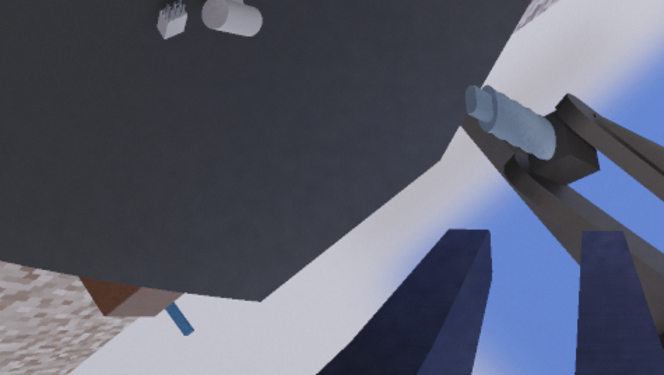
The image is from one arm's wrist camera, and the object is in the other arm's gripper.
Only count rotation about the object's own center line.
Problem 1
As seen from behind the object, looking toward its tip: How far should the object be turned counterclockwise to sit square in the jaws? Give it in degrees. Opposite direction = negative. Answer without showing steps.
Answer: -27
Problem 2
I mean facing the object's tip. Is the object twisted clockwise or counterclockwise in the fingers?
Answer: clockwise
